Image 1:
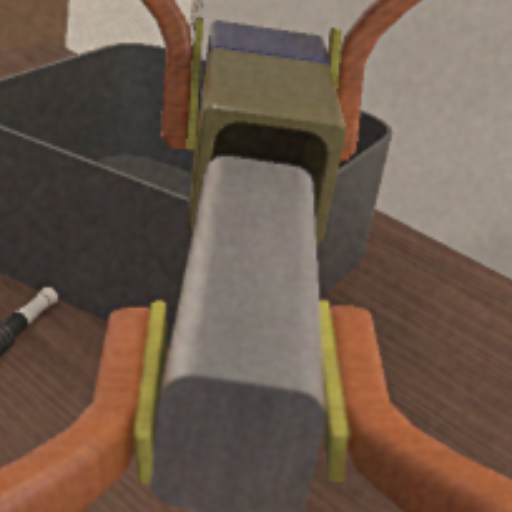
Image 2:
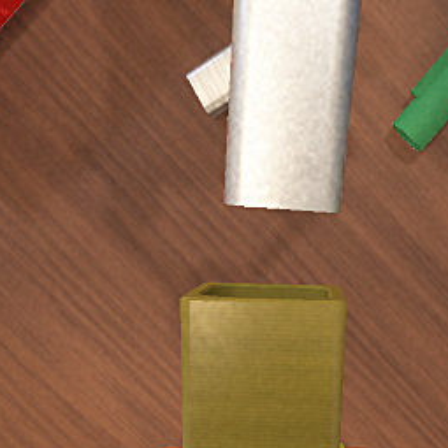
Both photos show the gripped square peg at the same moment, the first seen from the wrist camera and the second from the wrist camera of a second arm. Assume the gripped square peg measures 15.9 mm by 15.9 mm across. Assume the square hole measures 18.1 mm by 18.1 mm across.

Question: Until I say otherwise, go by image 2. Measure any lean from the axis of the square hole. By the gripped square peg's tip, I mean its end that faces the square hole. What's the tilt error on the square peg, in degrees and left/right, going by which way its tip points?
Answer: 3.0° left
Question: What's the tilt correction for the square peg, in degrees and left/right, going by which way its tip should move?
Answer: 3.0° right
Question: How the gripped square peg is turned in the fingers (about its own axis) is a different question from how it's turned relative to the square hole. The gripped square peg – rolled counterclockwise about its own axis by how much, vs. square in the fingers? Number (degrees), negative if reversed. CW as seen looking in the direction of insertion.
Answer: -8.7
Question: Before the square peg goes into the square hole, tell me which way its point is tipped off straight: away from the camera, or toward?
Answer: Away
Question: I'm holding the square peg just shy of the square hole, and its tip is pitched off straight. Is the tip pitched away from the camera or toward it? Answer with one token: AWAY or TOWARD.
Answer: AWAY
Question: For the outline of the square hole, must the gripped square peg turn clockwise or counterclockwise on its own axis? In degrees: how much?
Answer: Clockwise, 0.3°
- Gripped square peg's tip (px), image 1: (254, 211)
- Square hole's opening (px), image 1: (265, 179)
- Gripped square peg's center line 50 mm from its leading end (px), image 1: (238, 407)
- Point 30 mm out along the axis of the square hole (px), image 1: (270, 278)
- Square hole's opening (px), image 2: (267, 290)
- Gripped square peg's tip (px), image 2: (283, 206)
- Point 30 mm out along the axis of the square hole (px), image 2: (271, 65)
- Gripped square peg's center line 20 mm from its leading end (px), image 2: (295, 48)
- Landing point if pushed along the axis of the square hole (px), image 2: (281, 291)
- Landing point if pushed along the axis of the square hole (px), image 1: (252, 176)
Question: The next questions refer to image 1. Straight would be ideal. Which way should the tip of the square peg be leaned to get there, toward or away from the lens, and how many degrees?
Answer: Toward the lens, 3.6°
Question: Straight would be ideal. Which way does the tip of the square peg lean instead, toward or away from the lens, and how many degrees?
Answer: Away from the lens, 3.6°
